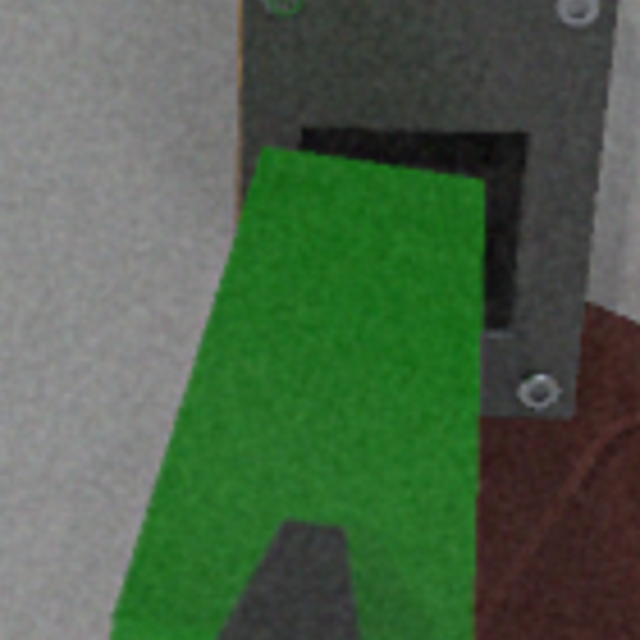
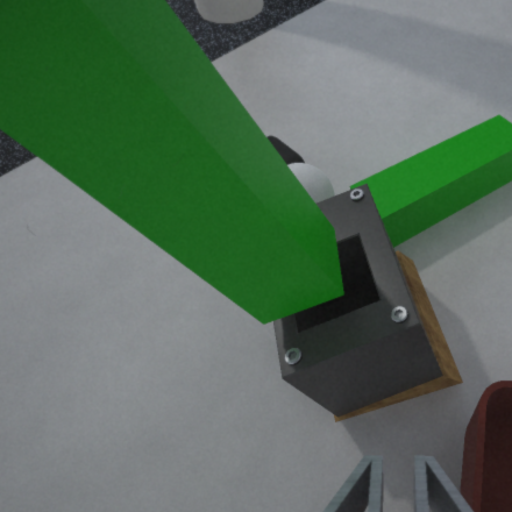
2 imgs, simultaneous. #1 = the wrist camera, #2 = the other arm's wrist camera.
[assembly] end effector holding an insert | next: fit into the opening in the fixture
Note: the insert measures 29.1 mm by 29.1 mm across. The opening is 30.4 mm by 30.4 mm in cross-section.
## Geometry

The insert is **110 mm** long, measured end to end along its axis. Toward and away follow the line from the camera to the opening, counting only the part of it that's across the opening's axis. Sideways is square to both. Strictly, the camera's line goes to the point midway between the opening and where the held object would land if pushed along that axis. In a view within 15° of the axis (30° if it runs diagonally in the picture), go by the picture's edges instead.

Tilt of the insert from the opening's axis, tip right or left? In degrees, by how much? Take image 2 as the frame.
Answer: right, 4°
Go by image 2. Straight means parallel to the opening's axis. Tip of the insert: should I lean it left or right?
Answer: Left.
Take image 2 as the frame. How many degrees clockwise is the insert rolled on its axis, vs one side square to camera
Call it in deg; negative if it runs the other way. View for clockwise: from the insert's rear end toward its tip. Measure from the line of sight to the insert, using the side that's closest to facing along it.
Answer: 30
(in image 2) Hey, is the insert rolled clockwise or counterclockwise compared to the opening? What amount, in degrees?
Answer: clockwise, 5°
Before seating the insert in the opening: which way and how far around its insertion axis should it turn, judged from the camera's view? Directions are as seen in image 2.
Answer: counterclockwise 5°
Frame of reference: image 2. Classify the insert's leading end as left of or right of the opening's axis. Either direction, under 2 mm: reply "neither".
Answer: left
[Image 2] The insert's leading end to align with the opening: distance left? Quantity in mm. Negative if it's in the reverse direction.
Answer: -6.7
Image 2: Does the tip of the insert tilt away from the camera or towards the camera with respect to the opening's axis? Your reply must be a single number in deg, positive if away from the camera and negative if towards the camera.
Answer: -5
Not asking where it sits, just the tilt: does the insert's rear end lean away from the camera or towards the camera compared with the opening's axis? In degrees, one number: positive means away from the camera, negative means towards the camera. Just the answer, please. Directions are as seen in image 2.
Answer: 5
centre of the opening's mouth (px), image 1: [408, 234]
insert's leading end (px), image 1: [359, 265]
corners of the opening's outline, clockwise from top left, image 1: [301, 128], [528, 135], [510, 333], [294, 328]
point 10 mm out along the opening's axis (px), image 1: [412, 268]
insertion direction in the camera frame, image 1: [-0.04, -0.49, 0.87]
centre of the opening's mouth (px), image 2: [329, 280]
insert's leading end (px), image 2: [300, 274]
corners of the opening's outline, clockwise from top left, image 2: [284, 263], [358, 234], [379, 299], [297, 331]
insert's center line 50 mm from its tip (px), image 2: [203, 175]
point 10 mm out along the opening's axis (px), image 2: [319, 266]
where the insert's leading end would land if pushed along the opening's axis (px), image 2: [311, 287]
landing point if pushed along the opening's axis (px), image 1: [357, 233]
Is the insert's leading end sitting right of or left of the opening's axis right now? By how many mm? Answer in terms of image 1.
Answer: left, 7.0 mm
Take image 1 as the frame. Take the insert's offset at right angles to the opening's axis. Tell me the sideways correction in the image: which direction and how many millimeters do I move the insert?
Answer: Right, 7.0 mm
